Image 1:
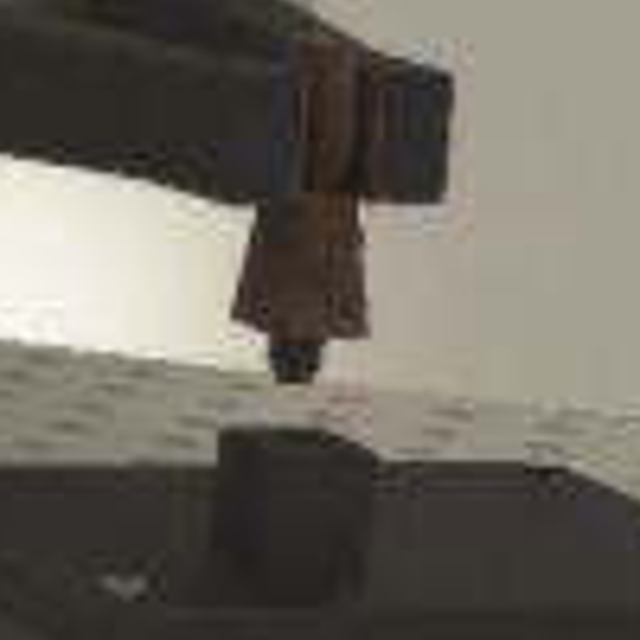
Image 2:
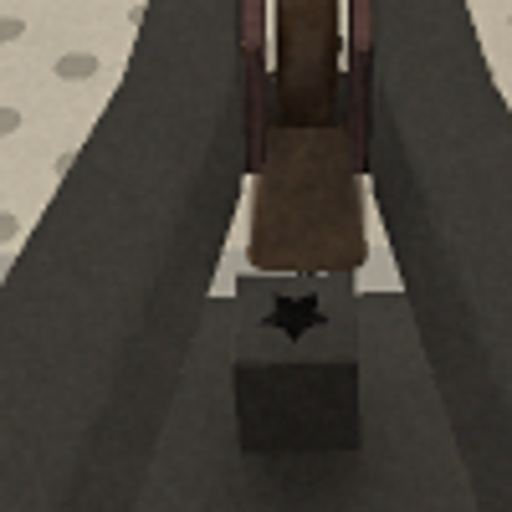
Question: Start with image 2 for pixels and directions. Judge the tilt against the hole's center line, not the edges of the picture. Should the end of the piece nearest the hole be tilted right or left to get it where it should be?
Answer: right
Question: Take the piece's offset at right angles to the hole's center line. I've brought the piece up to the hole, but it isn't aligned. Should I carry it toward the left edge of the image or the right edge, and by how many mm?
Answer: The left edge, 1.4 mm
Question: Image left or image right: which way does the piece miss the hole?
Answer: Image right
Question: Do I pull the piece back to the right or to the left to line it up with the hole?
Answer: left
